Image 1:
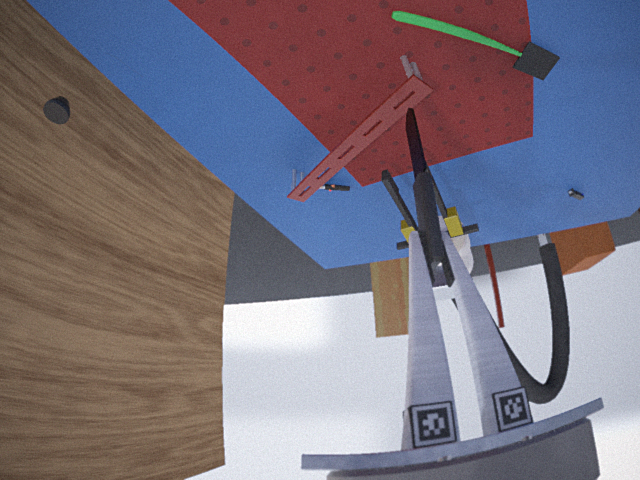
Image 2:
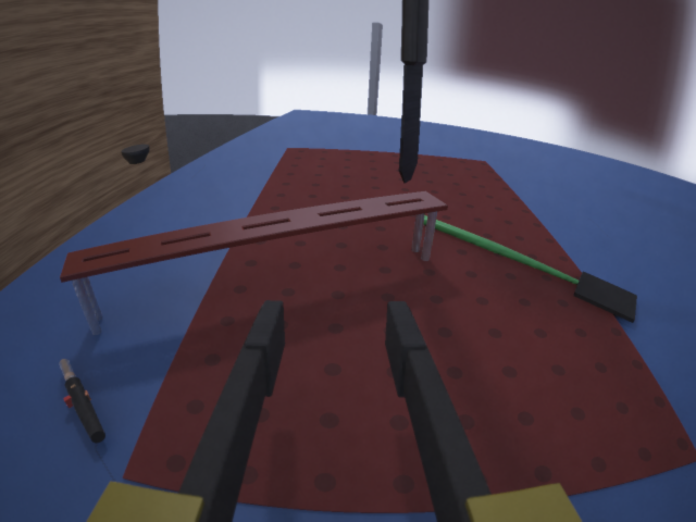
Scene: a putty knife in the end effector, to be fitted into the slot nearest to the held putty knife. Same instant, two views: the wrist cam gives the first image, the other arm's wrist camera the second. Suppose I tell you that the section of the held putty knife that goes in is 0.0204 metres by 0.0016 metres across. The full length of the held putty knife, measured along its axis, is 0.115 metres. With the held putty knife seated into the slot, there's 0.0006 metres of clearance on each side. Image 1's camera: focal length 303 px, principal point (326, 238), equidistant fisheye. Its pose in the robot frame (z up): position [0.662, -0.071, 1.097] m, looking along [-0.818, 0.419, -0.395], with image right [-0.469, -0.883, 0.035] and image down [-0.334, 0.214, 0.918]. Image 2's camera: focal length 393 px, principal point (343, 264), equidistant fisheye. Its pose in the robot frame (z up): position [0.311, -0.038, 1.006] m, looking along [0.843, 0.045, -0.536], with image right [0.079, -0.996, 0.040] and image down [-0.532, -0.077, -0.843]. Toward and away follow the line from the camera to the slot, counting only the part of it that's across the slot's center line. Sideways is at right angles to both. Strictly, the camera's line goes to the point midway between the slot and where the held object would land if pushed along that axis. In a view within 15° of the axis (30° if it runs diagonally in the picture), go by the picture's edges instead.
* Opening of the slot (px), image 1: (404, 100)
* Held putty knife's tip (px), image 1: (407, 111)
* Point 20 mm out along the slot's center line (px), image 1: (409, 119)
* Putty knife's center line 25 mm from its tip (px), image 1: (413, 136)
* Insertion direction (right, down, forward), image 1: [-0.04, -0.92, 0.39]
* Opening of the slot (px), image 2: (404, 202)
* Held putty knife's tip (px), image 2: (407, 181)
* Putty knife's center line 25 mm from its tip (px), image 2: (410, 134)
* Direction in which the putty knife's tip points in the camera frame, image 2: [-0.01, 0.86, 0.50]
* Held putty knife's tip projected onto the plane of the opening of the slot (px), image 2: (405, 202)
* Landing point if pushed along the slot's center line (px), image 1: (404, 100)
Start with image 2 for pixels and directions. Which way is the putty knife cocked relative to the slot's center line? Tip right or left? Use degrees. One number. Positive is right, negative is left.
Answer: 2
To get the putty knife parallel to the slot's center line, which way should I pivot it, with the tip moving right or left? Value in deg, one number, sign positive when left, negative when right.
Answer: 2
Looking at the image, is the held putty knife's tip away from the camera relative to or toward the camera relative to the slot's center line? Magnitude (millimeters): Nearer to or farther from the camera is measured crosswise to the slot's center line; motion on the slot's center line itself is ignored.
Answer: Toward, 0.1 mm
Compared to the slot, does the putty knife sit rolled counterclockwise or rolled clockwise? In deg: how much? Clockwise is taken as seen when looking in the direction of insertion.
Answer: Counterclockwise, 33 degrees
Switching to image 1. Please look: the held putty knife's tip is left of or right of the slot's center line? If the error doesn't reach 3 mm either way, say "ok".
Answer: ok
